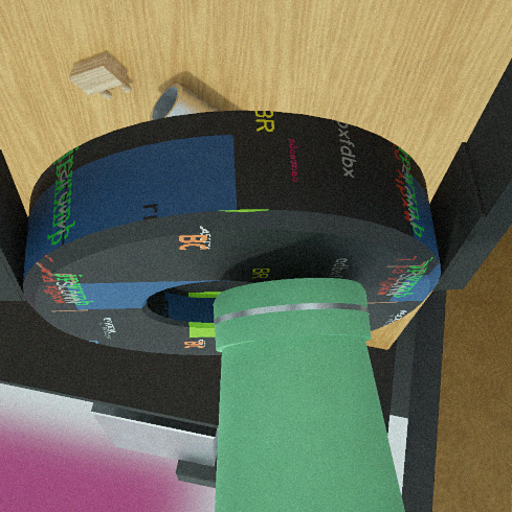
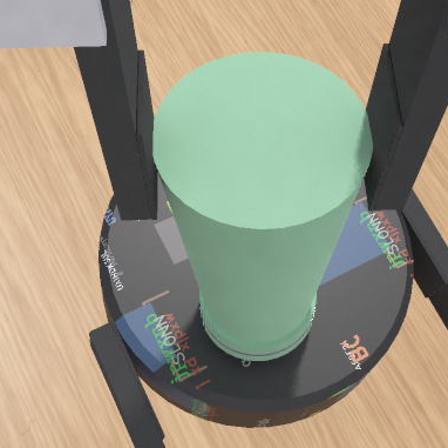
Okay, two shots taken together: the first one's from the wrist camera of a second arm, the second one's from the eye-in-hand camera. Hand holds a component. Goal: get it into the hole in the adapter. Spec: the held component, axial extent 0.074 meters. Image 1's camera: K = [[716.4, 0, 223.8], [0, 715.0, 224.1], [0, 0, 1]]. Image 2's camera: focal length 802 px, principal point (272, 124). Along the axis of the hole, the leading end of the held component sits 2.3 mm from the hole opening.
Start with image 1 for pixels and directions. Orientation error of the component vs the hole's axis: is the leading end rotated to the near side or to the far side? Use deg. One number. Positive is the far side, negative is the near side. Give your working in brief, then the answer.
If it were straight, the component would be seen about 71° from end-on
It's seen about 80° from end-on
Its back end leans 80 - 71 = 9° to the far side, so its leading end points to the near side
Answer: -9
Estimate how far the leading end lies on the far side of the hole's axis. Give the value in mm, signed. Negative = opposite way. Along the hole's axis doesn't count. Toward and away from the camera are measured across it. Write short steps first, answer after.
Image 1: leading end at (288, 292), hole at (218, 306)
Image 2: leading end at (257, 308), hole at (272, 242)
Let g be the gap along the axis, d the offset away from image 1's camera, and s the offset to the right in image 1
s ≈ 14.3 mm
In image 1 it looks -2.2 mm out along the axis: 0.95 g + 0.3 d - 0.02 s = -2.2
In image 2 it looks 1.7 mm across the axis (right is positive): -0.78 d - 0.63 s = 1.7
Solving: g = 2.3 mm, d = -13.7 mm
Answer: -13.7
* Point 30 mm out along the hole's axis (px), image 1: (223, 454)
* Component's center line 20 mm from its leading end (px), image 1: (298, 399)
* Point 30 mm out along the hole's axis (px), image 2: (288, 193)
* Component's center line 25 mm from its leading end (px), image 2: (258, 261)
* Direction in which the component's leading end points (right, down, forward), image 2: [-0.03, 0.62, 0.79]
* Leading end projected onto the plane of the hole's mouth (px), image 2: (256, 311)
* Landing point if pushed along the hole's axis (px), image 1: (287, 281)
